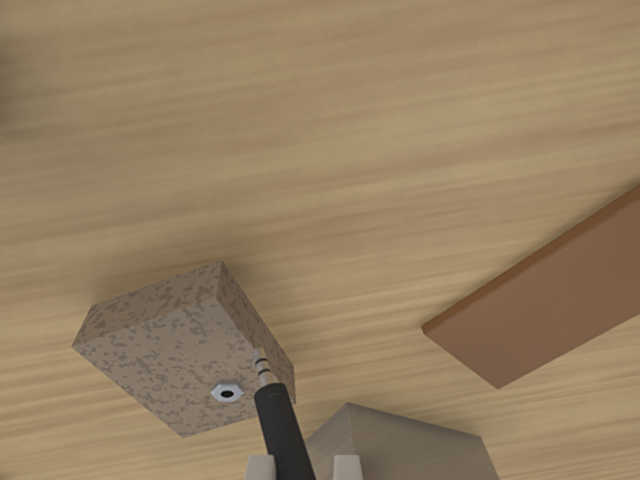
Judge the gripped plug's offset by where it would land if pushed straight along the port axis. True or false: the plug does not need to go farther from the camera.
False
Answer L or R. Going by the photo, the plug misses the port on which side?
R
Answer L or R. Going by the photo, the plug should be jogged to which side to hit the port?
L
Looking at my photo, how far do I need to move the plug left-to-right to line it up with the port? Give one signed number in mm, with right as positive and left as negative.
-8 mm
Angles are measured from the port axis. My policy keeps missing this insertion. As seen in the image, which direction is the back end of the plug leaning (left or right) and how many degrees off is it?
Right, 15 degrees
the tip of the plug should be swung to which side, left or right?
right
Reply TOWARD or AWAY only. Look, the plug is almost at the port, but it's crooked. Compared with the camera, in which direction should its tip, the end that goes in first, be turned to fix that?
AWAY
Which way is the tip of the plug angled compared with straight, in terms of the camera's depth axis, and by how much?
Toward the camera, 2°
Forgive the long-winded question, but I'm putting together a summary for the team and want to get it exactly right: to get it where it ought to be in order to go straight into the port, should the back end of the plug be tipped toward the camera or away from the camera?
Toward
